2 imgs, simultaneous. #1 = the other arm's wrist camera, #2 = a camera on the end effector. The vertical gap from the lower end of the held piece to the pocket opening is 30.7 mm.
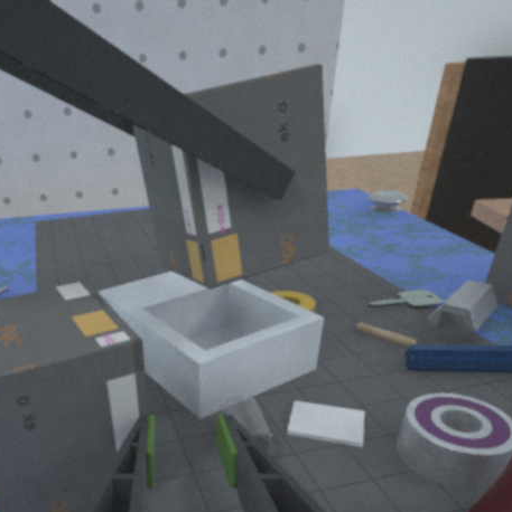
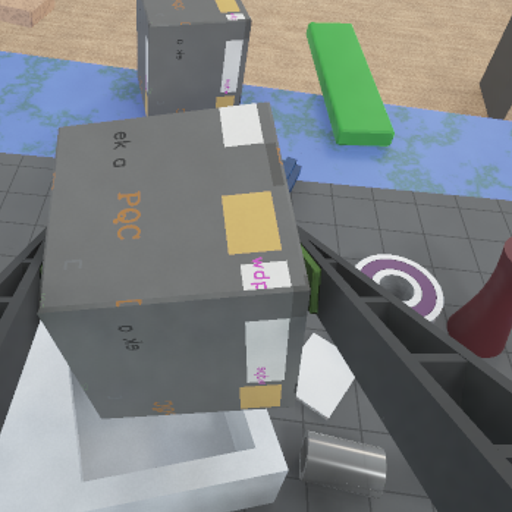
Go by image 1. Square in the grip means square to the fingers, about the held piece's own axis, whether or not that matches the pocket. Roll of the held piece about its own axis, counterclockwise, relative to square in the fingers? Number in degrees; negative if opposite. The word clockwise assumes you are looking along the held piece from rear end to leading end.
0

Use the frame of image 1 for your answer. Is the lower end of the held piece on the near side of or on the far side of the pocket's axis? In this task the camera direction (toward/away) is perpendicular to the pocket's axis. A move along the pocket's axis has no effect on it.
near side

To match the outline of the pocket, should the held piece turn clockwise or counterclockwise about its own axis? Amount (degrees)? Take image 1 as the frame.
11° counterclockwise

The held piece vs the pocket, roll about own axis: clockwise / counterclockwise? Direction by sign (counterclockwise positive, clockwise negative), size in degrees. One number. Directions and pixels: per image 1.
-11

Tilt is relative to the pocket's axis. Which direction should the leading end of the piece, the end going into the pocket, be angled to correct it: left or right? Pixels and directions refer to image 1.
left

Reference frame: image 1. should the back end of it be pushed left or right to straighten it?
right

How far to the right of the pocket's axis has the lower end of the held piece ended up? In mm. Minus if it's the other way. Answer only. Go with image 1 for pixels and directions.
9

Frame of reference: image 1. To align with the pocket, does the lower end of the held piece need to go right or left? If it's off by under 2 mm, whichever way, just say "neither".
left

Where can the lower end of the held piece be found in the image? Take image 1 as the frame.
(238, 260)

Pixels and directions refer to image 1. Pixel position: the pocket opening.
(218, 312)

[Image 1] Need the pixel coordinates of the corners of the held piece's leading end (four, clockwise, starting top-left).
(164, 267), (260, 238), (326, 252), (210, 289)

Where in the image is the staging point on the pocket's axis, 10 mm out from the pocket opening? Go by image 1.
(218, 294)

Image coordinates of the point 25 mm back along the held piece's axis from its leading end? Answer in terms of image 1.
(231, 205)

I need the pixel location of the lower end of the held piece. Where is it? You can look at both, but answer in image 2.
(190, 326)

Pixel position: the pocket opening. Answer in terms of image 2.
(152, 384)

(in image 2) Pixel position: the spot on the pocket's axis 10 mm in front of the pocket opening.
(152, 370)

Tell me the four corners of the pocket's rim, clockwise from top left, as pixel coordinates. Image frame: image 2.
(63, 329), (209, 305), (255, 448), (81, 482)

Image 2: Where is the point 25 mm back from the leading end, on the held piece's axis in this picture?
(183, 288)

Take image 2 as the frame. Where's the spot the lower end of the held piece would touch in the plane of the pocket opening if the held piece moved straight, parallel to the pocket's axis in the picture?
(185, 373)

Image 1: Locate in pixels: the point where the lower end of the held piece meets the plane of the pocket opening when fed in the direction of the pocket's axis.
(236, 319)

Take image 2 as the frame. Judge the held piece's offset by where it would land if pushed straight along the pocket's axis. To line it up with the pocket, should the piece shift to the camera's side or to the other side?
the camera's side

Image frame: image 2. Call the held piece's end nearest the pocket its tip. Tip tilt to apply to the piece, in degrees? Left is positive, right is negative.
+8°
